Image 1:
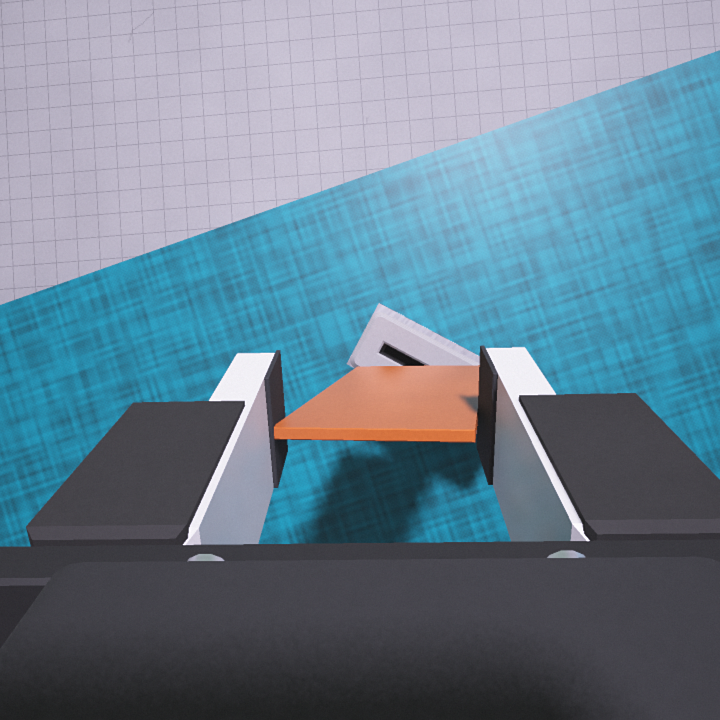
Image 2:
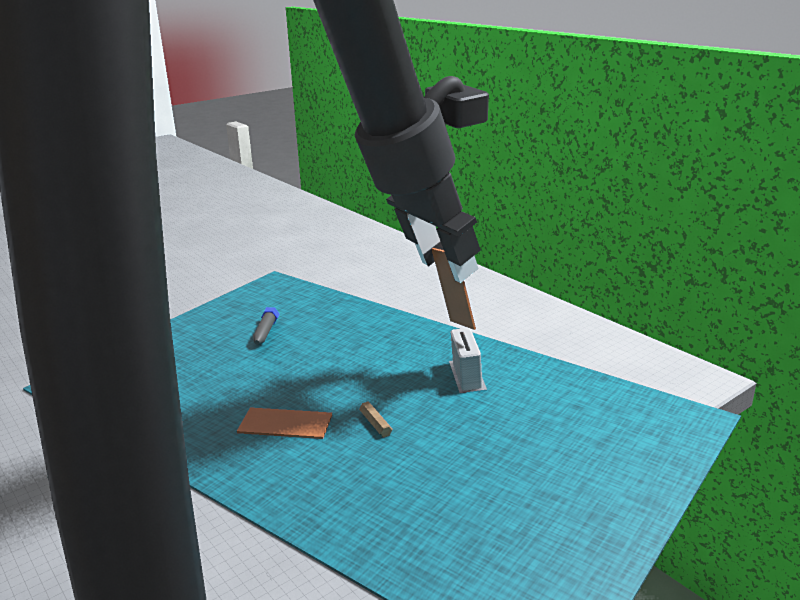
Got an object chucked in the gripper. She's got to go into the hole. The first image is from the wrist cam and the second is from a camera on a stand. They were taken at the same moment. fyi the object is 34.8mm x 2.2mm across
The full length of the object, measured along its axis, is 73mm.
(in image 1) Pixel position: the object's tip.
(419, 369)

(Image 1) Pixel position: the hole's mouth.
(434, 376)

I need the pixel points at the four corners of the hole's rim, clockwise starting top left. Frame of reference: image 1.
(383, 342), (491, 400), (486, 410), (378, 352)

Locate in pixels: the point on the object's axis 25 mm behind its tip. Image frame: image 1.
(407, 385)

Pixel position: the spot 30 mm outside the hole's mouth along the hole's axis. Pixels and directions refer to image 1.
(438, 382)

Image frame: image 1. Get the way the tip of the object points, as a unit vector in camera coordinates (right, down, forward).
[0.21, -0.14, 0.97]

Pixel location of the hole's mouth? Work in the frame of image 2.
(464, 340)

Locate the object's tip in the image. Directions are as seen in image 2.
(462, 325)

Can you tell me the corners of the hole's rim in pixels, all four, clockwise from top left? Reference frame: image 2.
(459, 331), (462, 331), (470, 350), (466, 350)

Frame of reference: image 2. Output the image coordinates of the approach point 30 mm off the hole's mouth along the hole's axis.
(462, 311)

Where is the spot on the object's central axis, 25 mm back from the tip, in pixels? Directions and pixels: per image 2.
(456, 300)

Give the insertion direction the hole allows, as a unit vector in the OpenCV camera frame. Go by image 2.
[0.10, 0.89, 0.44]

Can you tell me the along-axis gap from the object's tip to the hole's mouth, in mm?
13

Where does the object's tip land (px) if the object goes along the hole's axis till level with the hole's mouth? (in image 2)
(463, 338)

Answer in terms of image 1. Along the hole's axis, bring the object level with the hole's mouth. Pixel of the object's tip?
(419, 367)

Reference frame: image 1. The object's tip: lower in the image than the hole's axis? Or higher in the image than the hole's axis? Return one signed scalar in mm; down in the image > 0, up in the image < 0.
-3

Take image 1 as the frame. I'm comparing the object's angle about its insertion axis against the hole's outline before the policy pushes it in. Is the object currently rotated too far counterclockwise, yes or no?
Yes.

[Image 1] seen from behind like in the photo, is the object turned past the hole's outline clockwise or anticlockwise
anticlockwise

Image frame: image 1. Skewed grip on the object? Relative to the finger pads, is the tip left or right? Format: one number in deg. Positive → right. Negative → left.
10

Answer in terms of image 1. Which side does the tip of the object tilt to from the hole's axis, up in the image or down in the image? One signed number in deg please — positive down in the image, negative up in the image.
-6

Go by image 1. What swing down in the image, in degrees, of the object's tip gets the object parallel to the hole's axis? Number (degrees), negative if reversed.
6

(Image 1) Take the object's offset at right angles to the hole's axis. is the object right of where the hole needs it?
no

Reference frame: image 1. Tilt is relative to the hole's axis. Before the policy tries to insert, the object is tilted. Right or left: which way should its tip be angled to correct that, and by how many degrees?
Left, 7 degrees
